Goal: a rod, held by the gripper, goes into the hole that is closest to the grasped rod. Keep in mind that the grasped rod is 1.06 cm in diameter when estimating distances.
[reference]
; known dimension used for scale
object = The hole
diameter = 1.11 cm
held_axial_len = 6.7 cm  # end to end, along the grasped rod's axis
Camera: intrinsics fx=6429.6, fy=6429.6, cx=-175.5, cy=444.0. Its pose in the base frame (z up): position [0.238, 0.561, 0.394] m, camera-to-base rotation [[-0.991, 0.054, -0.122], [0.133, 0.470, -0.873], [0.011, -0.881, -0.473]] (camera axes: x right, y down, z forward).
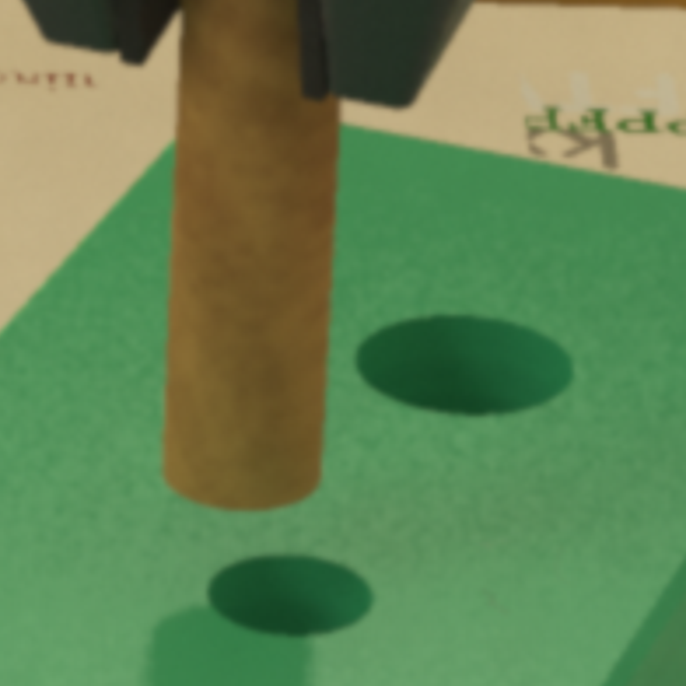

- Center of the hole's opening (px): (290, 594)
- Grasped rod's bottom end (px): (241, 473)
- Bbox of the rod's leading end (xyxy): [162, 435, 321, 511]
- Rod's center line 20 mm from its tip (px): (254, 201)
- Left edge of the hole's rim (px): (206, 590)
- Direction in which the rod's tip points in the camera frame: [-0.01, 0.88, 0.47]
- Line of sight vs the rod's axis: 62 degrees
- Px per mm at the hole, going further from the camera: 7.4
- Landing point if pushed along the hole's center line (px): (237, 563)
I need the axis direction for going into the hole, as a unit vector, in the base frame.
[0.00, 0.00, -1.00]
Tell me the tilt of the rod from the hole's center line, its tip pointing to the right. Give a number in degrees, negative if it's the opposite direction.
0
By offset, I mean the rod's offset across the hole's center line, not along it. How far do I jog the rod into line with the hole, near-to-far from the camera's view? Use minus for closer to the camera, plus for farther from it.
-3.8 mm
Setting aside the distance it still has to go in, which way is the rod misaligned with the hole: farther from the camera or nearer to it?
Farther
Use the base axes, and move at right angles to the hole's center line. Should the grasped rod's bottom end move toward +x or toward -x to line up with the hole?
-x
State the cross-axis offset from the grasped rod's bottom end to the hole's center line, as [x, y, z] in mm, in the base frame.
[-2.7, 4.5, 0.0]
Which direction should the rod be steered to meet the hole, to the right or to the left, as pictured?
It should be steered to the right.
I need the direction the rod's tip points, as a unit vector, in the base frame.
[0.00, 0.00, -1.00]
